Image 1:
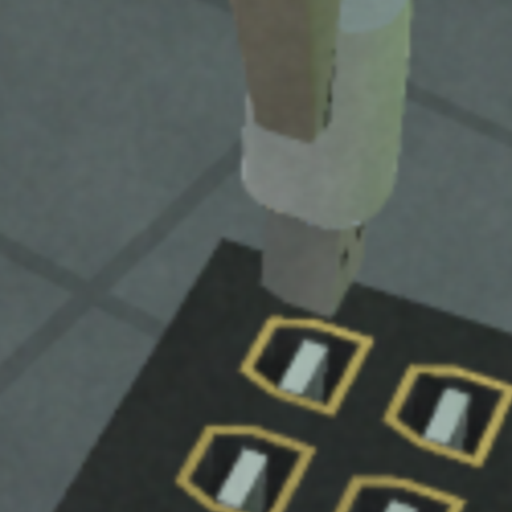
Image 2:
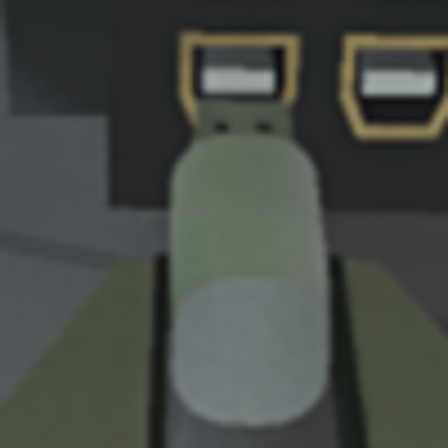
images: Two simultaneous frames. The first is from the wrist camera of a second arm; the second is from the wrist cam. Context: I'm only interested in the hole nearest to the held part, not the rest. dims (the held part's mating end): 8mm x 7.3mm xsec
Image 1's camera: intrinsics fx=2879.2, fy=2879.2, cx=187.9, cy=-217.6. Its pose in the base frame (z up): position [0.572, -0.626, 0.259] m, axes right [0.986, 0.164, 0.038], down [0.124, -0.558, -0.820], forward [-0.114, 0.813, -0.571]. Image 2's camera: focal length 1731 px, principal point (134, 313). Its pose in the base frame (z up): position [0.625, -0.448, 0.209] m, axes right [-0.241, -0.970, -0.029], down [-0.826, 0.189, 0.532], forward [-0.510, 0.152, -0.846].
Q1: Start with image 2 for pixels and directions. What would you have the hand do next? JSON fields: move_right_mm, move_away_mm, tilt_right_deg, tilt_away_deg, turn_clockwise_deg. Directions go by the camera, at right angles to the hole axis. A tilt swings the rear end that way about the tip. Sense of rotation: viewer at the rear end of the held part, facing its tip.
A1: {"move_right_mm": 0.1, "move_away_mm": -0.1, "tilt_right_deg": 0, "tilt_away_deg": 0, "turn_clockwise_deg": 0}
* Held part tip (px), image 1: (309, 278)
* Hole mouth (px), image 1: (303, 360)
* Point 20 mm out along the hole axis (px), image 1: (317, 201)
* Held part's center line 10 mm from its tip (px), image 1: (316, 197)
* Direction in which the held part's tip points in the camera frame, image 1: [-0.04, 0.82, 0.57]
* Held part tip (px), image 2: (239, 137)
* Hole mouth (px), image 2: (238, 85)
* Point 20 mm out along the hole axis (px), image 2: (243, 187)
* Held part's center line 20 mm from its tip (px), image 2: (245, 252)
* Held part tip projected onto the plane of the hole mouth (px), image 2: (237, 86)
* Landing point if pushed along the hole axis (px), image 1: (302, 359)
